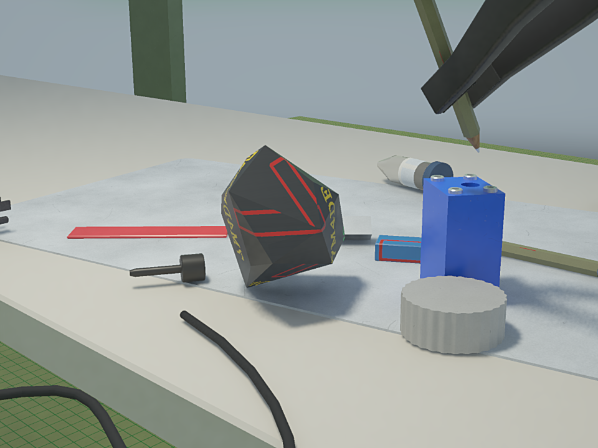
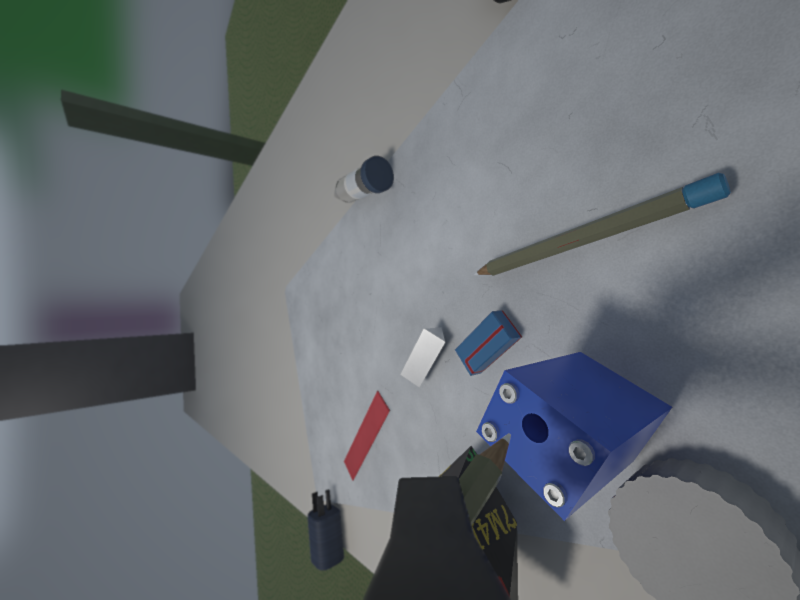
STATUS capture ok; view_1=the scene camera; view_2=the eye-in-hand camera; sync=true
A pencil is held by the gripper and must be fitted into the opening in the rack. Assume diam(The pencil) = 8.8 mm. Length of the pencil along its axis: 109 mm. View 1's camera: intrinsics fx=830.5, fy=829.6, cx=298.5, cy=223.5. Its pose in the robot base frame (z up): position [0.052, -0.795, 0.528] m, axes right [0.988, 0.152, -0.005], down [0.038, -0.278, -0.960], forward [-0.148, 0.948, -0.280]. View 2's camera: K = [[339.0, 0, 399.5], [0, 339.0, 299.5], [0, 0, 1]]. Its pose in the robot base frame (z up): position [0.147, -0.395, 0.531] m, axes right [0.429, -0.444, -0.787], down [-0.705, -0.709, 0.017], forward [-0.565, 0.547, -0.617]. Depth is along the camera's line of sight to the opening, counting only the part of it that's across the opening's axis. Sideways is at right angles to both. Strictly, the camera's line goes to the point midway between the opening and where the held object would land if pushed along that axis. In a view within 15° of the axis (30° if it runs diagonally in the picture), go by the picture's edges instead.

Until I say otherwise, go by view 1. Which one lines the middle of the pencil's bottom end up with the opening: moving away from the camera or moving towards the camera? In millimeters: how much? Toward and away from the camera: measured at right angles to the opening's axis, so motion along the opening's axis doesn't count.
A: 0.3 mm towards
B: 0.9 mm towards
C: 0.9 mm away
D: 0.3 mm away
B
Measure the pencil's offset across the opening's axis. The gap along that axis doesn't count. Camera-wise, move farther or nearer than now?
Nearer
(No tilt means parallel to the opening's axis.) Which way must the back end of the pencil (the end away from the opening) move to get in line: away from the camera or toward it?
Away from the camera
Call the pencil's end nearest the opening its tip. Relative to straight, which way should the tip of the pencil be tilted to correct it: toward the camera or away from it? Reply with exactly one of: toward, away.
toward
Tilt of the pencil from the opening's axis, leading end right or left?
right
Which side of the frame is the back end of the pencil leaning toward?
Left
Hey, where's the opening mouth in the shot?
x=470, y=184
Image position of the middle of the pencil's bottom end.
x=478, y=152
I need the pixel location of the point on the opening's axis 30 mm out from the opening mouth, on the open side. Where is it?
x=473, y=125
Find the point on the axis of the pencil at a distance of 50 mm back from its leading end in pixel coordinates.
x=448, y=66
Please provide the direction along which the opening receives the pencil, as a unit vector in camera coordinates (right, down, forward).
[0.00, 0.96, 0.28]
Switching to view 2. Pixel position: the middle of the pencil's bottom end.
x=509, y=434
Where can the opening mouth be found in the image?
x=534, y=428
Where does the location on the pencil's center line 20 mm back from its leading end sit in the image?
x=472, y=491
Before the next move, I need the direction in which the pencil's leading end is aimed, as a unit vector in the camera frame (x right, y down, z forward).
[0.66, -0.52, 0.54]
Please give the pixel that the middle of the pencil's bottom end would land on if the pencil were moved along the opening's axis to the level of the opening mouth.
x=540, y=420
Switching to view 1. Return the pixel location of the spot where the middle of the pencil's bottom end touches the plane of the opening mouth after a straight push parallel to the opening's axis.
x=476, y=184
